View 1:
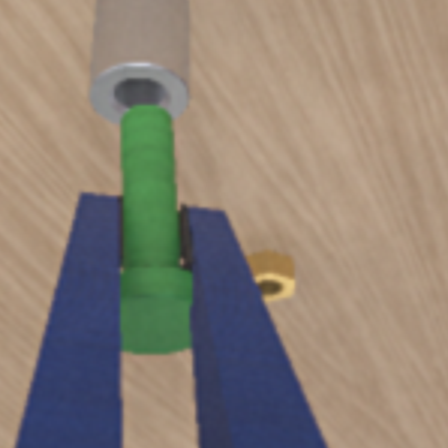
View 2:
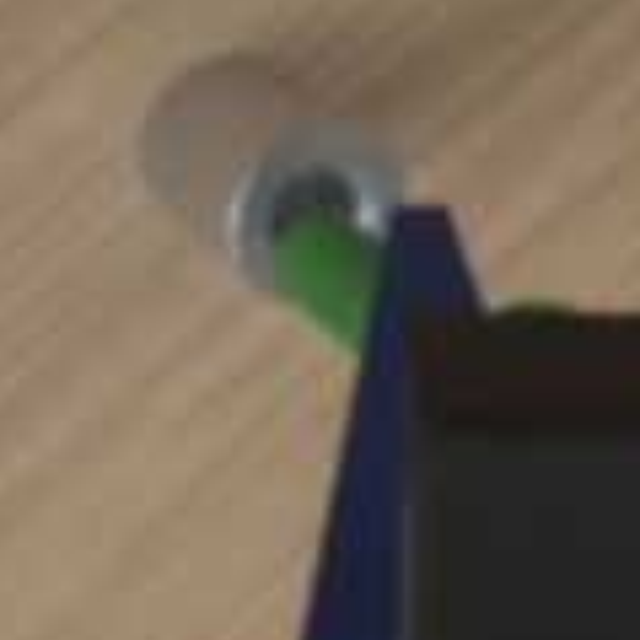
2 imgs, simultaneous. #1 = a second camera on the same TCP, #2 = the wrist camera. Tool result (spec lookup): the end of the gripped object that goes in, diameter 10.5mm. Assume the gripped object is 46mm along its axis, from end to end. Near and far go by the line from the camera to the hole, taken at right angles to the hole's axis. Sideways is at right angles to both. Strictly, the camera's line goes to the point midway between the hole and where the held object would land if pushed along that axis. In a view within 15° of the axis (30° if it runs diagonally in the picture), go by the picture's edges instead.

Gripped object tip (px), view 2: (319, 257)
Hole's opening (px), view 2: (321, 219)
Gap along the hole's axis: 10.6 mm

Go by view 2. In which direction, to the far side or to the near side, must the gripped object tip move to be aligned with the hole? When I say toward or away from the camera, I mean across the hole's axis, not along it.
Far side

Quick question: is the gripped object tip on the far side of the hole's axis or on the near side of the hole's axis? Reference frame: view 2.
Near side
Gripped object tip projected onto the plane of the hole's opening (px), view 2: (274, 220)
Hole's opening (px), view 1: (139, 98)
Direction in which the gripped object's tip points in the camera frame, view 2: [-0.43, -0.34, 0.84]
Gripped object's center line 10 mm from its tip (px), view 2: (361, 291)

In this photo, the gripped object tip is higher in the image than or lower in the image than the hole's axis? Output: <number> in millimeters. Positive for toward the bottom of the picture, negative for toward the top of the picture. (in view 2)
3.3

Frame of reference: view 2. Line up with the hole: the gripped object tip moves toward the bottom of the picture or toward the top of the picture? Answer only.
Up

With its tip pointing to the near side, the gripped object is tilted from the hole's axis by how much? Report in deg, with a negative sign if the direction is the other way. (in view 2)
-3.6
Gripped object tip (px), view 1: (146, 122)
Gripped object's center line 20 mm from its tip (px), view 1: (149, 203)
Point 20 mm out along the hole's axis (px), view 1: (136, 176)
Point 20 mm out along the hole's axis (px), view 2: (412, 289)
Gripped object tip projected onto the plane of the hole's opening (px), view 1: (148, 81)
